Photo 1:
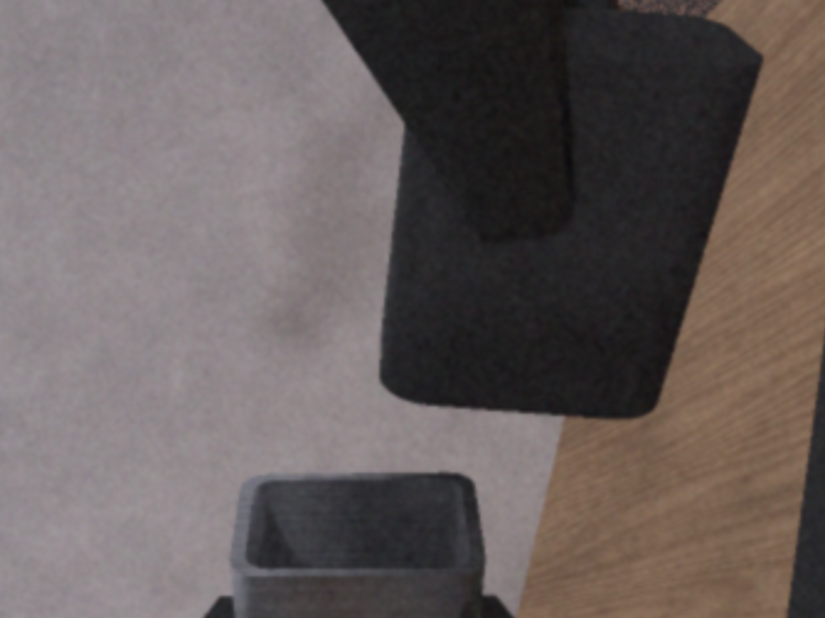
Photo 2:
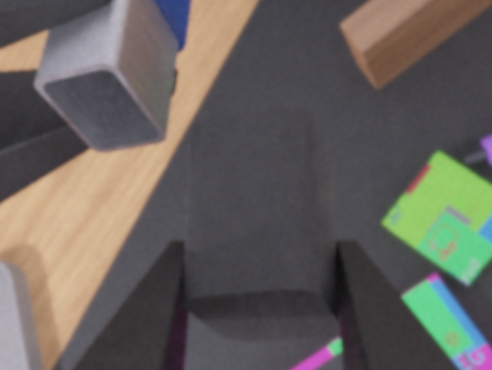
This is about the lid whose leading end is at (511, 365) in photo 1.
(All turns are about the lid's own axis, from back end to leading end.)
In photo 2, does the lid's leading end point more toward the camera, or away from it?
away

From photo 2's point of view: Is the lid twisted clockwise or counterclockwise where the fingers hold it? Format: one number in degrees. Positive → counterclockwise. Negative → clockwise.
+16.0
